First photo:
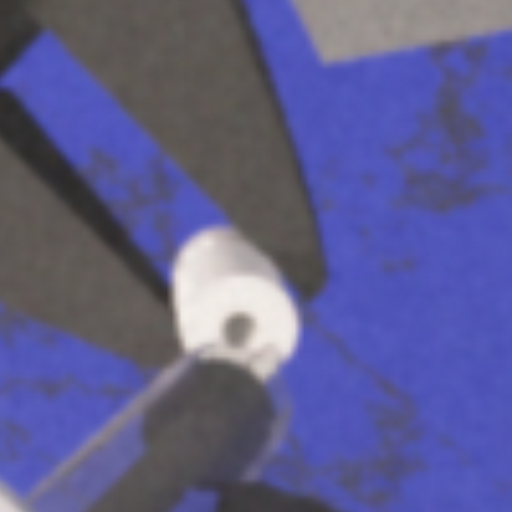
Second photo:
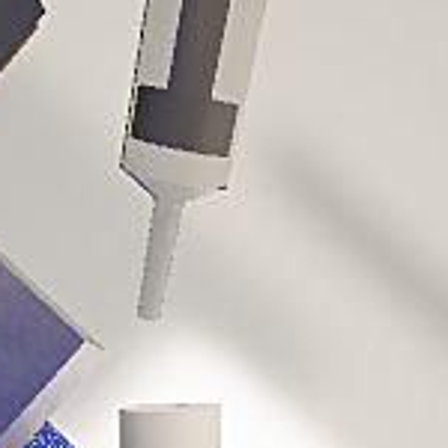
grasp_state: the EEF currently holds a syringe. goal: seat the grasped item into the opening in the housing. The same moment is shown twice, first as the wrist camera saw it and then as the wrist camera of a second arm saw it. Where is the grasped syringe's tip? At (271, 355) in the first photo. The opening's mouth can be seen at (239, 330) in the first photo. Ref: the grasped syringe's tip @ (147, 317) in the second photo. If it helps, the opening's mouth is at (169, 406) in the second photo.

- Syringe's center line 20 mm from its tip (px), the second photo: (175, 165)
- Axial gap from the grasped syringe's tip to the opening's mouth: 12 mm
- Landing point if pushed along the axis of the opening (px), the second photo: (150, 406)
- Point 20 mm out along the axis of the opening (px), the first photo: (256, 389)
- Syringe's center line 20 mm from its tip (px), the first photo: (224, 407)
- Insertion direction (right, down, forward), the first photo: [0.00, -0.38, 0.92]
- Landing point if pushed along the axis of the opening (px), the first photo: (260, 321)

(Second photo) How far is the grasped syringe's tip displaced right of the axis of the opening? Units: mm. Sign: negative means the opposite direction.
-3

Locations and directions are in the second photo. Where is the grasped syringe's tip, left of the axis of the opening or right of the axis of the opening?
Left

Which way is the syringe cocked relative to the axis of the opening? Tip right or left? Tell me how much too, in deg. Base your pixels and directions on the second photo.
12° left
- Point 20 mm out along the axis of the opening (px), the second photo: (165, 257)

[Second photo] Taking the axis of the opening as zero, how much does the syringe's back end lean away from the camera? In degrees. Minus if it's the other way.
-18

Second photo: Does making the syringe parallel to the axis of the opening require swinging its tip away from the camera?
No

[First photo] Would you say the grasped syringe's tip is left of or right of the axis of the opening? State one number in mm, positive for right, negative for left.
3
